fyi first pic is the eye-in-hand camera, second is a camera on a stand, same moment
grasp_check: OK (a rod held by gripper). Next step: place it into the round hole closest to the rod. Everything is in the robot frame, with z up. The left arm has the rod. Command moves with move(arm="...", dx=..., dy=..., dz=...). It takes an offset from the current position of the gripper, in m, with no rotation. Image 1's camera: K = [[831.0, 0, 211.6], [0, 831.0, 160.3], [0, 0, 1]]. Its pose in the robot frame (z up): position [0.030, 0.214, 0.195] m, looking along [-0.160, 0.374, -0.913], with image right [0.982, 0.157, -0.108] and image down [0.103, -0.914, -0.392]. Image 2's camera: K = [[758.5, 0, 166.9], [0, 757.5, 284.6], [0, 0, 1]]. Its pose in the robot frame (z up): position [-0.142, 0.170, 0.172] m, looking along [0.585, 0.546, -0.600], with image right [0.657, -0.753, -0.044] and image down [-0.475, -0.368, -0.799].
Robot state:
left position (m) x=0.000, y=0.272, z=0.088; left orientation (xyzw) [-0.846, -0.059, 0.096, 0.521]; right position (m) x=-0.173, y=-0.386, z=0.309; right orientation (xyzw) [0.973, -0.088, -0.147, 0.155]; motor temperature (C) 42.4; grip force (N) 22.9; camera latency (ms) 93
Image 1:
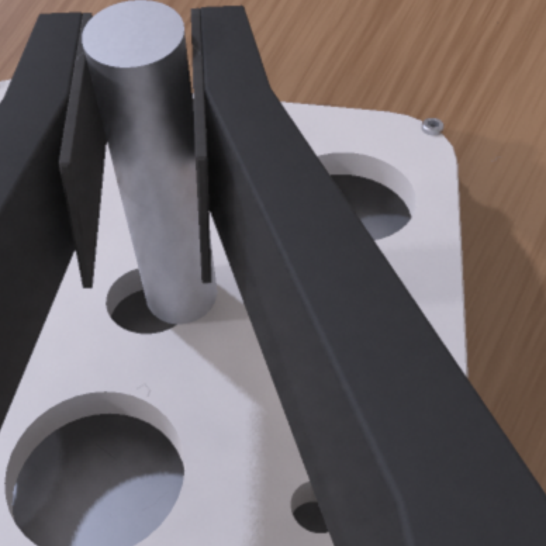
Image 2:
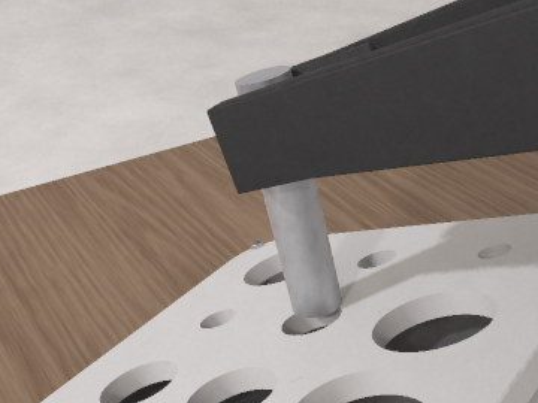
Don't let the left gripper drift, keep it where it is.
move(arm="left", dx=0.000, dy=0.000, dz=0.000)

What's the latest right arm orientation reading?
[0.973, -0.088, -0.147, 0.155]
